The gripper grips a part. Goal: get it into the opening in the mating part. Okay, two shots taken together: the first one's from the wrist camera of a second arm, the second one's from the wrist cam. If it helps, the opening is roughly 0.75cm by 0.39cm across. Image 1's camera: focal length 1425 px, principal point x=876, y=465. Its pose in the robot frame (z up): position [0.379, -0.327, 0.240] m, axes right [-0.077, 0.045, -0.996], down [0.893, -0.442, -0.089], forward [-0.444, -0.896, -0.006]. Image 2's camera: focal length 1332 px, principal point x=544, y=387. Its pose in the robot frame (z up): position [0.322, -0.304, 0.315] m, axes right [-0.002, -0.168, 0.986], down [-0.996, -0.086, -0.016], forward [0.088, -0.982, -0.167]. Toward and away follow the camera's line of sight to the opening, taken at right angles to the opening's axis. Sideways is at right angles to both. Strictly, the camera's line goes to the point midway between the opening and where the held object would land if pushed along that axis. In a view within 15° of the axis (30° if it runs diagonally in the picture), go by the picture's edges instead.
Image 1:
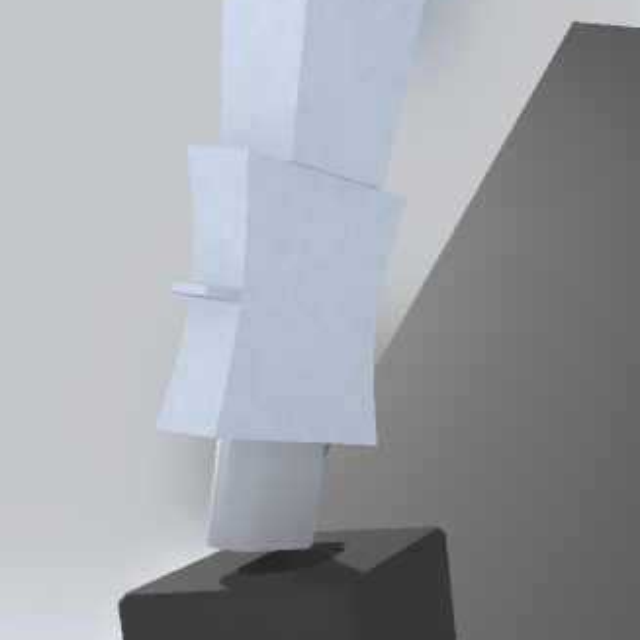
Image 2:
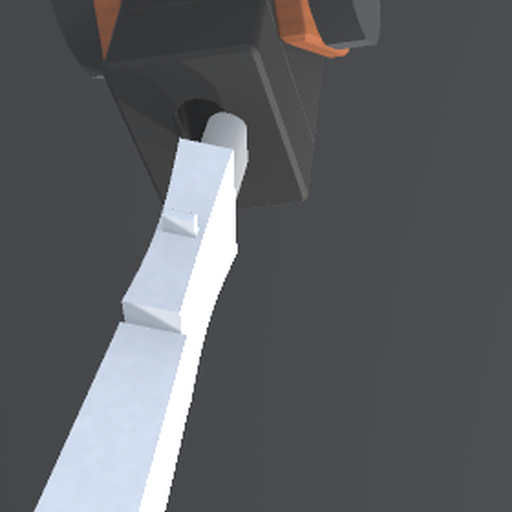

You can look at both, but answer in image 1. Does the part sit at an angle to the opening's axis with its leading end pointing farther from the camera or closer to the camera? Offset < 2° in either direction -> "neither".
closer
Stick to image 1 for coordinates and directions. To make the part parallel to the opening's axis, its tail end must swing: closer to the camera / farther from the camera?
closer
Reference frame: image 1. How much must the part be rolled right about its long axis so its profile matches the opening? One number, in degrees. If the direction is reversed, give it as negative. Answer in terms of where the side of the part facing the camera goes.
18
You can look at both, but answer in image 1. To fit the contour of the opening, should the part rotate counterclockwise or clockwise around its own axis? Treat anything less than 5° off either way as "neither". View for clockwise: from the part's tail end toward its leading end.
counterclockwise
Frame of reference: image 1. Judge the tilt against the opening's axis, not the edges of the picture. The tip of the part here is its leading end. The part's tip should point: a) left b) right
b
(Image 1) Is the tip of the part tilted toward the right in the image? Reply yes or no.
no
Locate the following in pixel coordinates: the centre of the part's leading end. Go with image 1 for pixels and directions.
x=260, y=546
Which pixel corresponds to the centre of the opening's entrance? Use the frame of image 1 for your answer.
x=295, y=557
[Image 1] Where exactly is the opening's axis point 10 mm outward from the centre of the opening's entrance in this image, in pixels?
x=274, y=376
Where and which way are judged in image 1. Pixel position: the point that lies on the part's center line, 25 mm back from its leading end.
x=314, y=90
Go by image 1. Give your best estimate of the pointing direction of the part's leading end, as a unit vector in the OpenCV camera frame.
[-0.13, 0.99, 0.03]
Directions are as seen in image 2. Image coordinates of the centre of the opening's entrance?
x=209, y=139
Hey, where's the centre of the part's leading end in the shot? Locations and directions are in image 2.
x=228, y=140
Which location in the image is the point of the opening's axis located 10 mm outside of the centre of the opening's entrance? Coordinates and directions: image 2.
x=192, y=224
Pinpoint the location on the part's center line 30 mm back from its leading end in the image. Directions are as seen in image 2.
x=118, y=476
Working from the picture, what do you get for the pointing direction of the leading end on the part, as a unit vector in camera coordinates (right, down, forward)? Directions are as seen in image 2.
[0.12, -0.84, 0.53]
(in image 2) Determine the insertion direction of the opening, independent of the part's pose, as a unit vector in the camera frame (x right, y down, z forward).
[-0.04, -0.75, 0.66]
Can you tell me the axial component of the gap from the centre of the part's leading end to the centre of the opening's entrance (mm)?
1 mm
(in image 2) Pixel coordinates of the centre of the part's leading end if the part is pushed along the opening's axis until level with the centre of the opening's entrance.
x=230, y=134
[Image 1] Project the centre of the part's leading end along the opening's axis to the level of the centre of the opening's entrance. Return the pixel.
x=261, y=559
